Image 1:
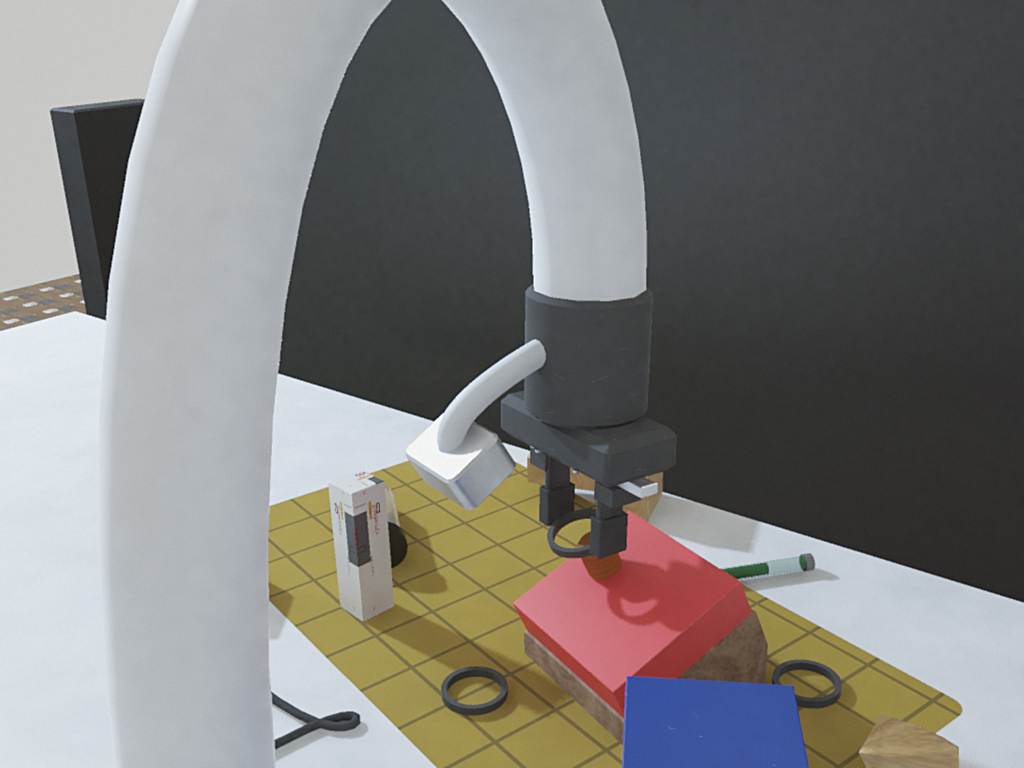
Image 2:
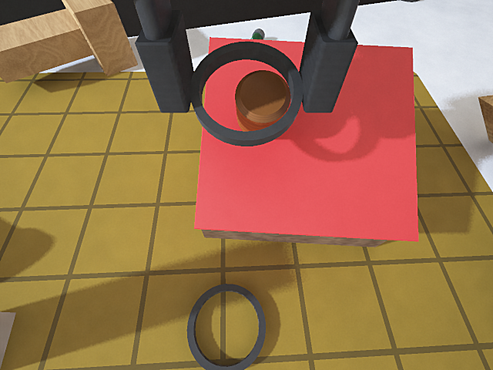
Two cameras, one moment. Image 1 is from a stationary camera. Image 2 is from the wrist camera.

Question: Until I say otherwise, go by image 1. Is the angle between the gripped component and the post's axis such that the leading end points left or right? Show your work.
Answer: Leading end at (581, 536)
10 mm back along its center line: (577, 522)
If it were straight, that would be at (575, 524)
The difference has a component of 2.0 px right
At about 1.8 px/mm, that's 2.0 / 1.8 = 1.1 mm
Its rear end leans asin(1.1 / 10) = 6° that way, so its leading end points left
=> Left
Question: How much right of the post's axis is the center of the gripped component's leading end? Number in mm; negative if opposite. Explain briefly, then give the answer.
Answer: Leading end at (581, 536), post at (592, 540)
Gap along the axis ≈ 2.4 mm
Pushed straight on, it lands at (582, 539)
Its miss has a component of 8.8 px left
Scale that way ≈ 1.78 px/mm
Offset = 8.8 / 1.78 = 4.9 mm
=> -4.9
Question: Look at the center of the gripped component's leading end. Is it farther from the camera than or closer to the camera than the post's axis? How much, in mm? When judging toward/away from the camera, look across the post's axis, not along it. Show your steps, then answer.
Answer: Image 1: leading end at (581, 536), post at (592, 540)
Image 2: leading end at (246, 97), post at (263, 93)
Let g be the gap along the axis, d the offset away from image 1's camera, and s the offset to the right in image 1
s ≈ -4.9 mm
In image 1 it looks 4.7 mm out along the axis: 0.76 g + 0.65 d = 4.7
In image 2 it looks -5.6 mm across the axis (right is positive): -0.96 d + 0.28 s = -5.6
Solving: g = 2.4 mm, d = 4.4 mm
=> 4.4 mm farther
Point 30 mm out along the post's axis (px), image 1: (575, 502)
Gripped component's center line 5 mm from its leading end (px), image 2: (246, 88)
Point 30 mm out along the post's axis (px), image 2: (271, 29)
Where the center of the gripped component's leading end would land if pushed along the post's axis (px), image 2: (246, 100)
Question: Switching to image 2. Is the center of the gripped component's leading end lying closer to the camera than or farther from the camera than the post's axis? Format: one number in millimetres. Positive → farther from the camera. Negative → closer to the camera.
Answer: -3.1
